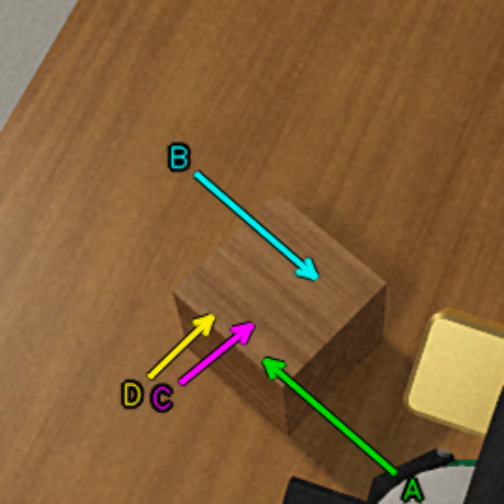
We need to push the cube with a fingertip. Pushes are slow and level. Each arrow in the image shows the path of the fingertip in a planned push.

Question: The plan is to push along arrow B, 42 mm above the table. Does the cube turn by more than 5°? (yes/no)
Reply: yes
